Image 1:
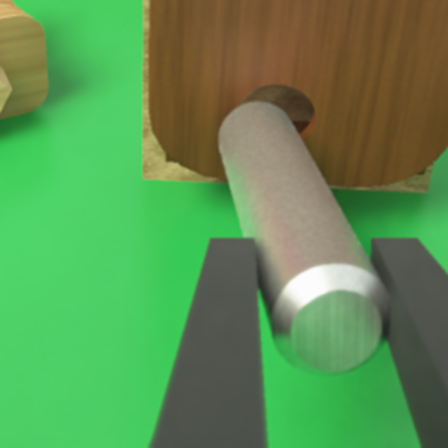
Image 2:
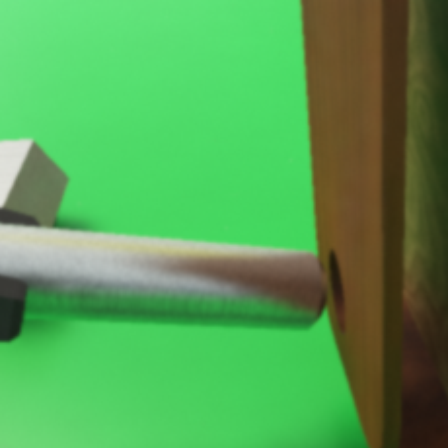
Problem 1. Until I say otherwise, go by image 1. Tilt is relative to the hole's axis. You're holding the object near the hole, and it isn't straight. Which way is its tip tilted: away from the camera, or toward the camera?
away
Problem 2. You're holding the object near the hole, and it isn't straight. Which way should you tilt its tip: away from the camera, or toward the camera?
toward
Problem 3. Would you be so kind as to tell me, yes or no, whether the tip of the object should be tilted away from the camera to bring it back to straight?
No
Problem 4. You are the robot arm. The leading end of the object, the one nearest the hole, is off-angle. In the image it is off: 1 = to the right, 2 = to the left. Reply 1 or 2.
2
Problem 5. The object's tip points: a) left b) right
a
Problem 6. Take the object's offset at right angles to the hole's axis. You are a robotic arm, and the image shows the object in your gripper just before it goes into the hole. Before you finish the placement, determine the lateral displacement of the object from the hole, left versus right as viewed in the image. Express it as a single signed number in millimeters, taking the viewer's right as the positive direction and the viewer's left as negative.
-4.0 mm
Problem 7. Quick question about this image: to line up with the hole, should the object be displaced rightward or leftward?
It should be displaced rightward.
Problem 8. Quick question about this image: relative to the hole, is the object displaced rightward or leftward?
It's displaced leftward.
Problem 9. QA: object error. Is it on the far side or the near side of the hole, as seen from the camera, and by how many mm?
Far side, 1.5 mm
